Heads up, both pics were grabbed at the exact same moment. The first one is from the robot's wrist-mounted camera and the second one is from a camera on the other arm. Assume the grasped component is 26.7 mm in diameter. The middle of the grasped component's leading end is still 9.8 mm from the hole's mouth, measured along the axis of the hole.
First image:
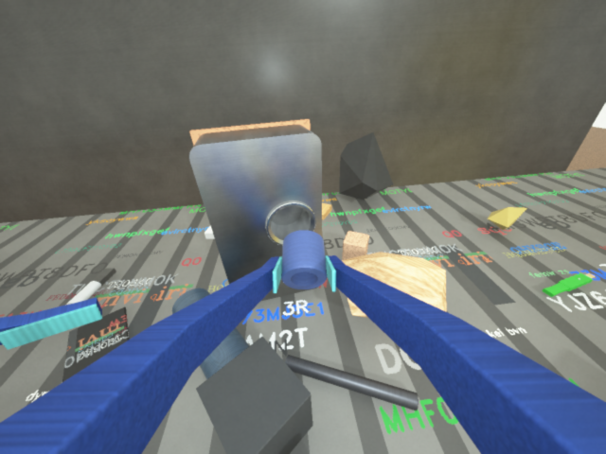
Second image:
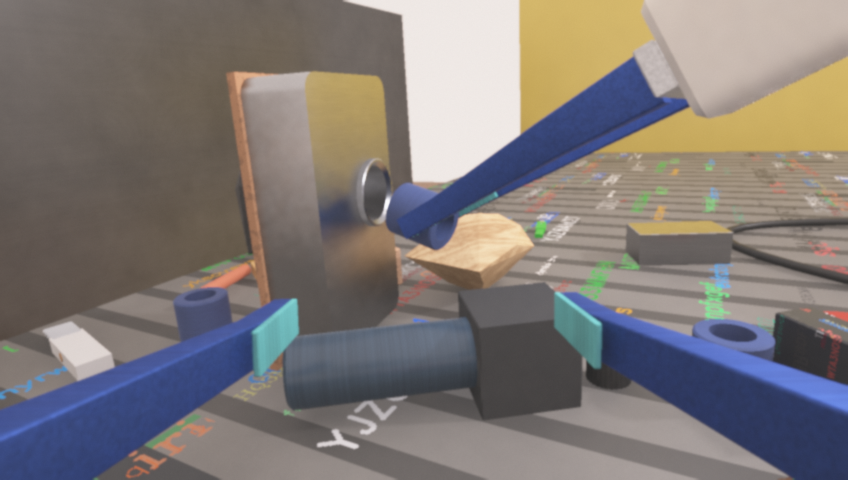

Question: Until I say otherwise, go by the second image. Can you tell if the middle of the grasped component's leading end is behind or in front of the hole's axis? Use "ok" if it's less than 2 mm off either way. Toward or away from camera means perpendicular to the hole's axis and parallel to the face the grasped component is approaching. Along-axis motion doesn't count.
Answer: Behind
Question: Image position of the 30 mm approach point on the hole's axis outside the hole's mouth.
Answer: x=435, y=193
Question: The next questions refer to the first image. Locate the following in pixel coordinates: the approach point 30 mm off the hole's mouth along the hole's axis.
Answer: x=302, y=253
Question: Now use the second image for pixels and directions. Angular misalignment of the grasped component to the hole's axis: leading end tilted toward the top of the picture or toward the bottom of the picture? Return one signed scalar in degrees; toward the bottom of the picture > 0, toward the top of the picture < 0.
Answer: -17
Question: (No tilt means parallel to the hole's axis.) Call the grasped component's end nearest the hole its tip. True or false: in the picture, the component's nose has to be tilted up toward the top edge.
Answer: False
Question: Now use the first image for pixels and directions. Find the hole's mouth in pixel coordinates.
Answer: x=291, y=225
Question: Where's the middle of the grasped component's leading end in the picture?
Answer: x=303, y=243
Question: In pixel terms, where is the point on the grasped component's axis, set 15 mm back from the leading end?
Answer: x=303, y=262
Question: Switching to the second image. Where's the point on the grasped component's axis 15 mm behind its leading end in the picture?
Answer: x=426, y=217
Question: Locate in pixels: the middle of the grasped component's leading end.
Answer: x=402, y=208
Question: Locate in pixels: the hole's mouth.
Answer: x=378, y=192
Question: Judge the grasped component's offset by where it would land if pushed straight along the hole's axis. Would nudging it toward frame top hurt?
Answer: No
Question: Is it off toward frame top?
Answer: No
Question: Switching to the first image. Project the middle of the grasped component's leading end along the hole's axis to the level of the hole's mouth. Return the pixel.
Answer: x=299, y=235
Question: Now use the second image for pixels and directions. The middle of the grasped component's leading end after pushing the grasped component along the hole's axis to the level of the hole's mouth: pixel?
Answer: x=384, y=208
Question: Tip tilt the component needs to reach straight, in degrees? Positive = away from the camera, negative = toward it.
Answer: -11°
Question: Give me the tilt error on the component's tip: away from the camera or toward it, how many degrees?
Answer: Away from the camera, 11°
